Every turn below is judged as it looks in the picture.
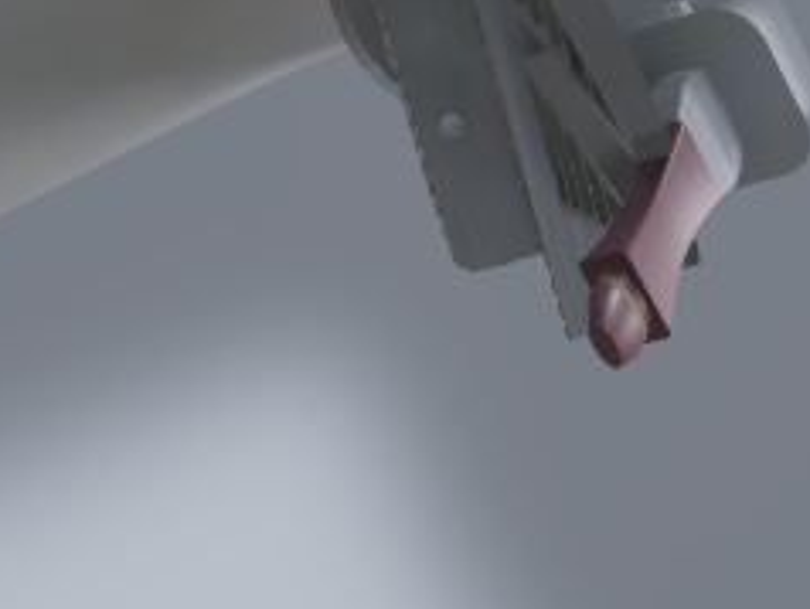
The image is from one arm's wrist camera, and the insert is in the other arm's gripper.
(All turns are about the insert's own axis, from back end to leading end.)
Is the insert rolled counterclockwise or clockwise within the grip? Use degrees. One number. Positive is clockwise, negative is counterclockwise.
-11

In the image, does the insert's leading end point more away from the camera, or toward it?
Toward
